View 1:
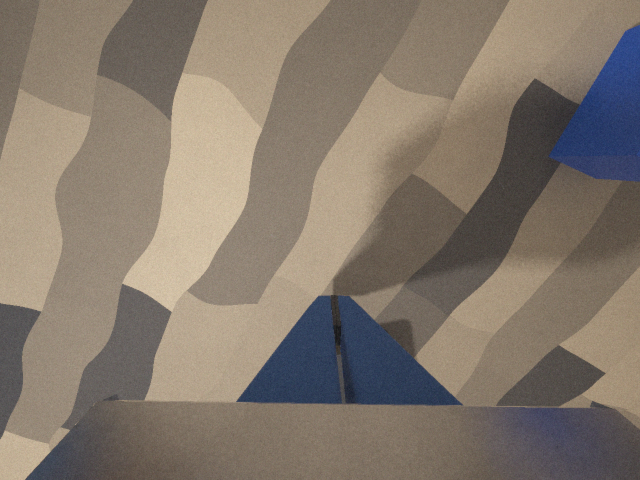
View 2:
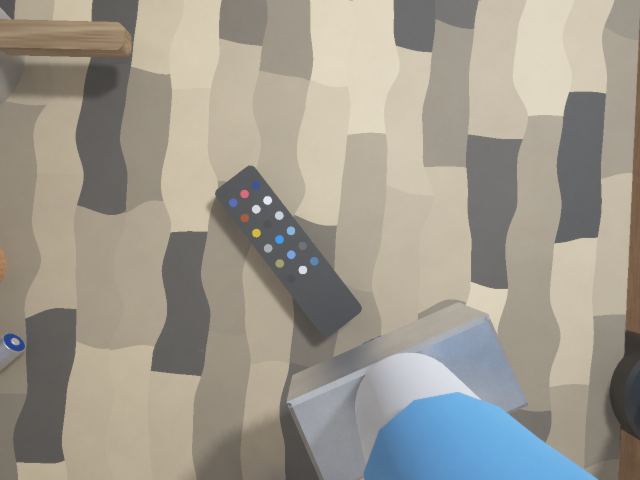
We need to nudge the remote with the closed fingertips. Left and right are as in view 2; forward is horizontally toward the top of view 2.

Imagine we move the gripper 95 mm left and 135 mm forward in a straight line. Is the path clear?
No.
